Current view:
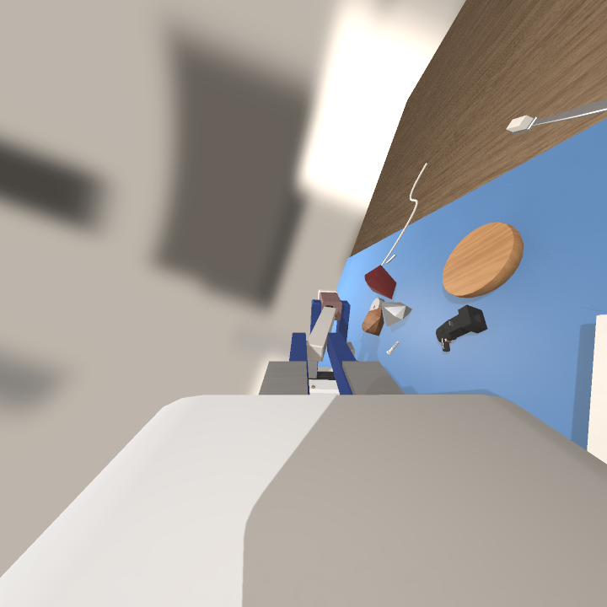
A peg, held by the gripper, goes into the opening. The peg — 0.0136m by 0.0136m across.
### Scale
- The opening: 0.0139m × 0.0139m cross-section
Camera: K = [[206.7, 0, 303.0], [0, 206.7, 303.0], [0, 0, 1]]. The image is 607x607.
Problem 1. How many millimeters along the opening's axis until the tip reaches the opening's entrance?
Can't tell exactly from this far: roughly 0 to 15 mm. A closer look would help.
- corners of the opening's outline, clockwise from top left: (326, 305), (338, 305), (337, 316), (325, 316)
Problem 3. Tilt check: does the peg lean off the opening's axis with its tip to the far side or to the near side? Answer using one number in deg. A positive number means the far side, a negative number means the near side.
5
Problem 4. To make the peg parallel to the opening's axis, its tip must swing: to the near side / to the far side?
near side
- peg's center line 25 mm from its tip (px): (326, 321)
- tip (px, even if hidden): (329, 312)
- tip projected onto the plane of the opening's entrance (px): (329, 311)
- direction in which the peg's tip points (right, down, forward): [0.26, -0.33, 0.91]
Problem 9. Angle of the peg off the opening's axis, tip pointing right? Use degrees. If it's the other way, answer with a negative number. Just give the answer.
14
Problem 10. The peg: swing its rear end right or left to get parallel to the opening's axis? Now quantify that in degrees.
14 degrees right
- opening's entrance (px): (331, 311)
